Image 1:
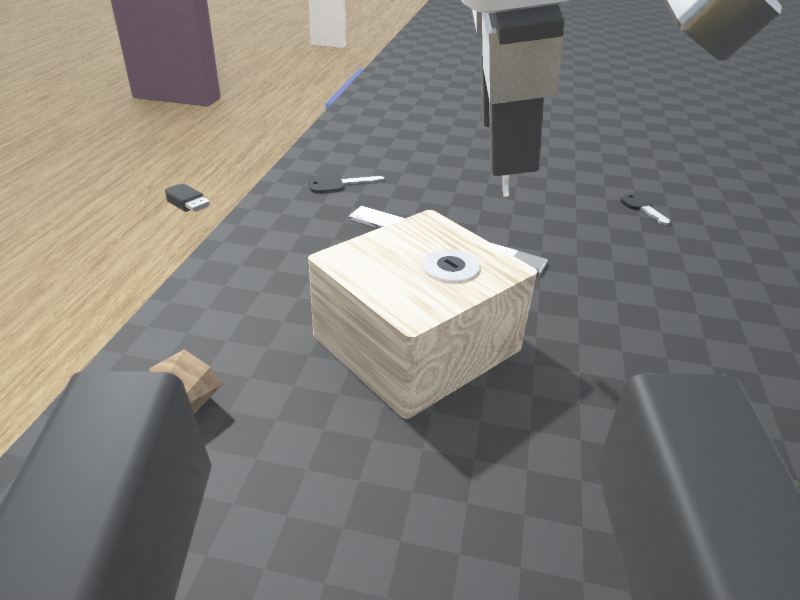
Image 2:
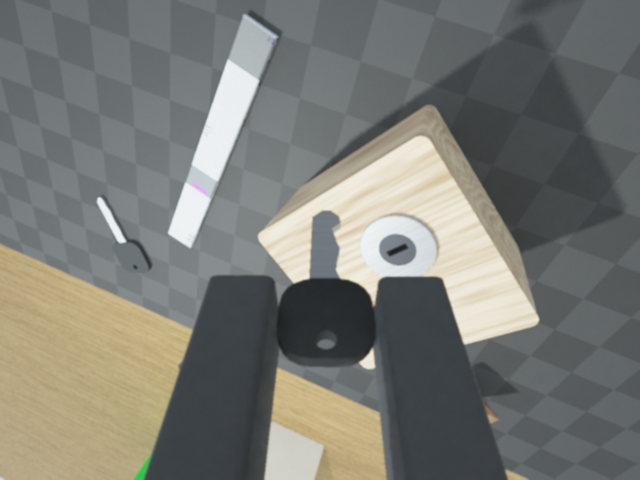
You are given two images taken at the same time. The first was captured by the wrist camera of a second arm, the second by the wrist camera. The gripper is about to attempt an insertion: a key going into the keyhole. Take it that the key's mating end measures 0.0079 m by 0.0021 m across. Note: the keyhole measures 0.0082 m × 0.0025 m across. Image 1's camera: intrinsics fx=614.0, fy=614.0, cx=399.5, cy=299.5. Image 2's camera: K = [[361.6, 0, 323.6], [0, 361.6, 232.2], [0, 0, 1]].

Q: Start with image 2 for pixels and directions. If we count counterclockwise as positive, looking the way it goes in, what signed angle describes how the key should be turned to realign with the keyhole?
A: 39°

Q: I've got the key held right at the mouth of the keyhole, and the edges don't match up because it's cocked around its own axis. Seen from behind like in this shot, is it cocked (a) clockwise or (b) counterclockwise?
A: a

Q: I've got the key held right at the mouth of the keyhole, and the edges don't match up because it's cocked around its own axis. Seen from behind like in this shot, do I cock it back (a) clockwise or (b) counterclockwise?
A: b

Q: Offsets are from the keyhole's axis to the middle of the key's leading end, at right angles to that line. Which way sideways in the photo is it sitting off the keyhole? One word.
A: left

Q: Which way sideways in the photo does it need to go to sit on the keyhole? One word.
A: right

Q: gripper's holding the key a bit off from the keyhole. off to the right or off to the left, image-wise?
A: to the left

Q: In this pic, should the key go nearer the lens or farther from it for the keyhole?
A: Farther

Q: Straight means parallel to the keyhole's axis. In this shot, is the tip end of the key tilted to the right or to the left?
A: It's tilted to the left.

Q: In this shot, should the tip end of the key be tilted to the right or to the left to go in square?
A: It should be tilted to the right.

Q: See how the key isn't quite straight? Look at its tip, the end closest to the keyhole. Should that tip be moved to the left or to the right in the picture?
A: Right

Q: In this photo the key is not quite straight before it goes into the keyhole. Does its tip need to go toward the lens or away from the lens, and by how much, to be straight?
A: Away from the lens, 6°

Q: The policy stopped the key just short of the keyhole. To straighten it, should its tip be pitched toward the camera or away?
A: Its tip should be pitched away from the camera.
